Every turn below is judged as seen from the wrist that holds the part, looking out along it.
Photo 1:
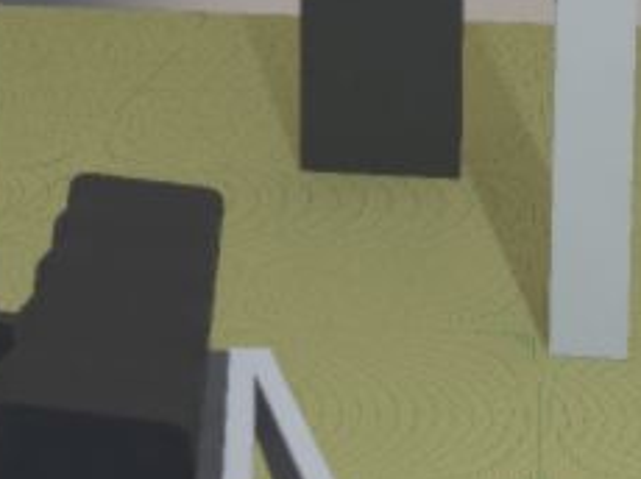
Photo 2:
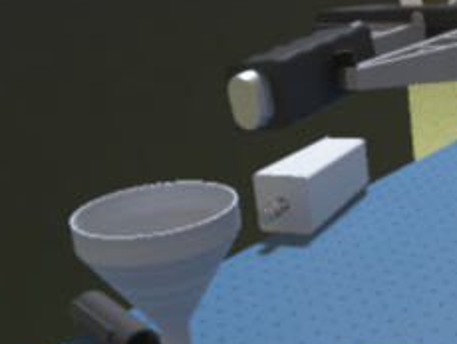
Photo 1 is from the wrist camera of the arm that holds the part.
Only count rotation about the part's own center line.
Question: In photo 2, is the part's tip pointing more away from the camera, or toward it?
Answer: Toward
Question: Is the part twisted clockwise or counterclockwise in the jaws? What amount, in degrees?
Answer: 7° clockwise
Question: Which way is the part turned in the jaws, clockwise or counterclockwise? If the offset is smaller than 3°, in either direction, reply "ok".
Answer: Clockwise
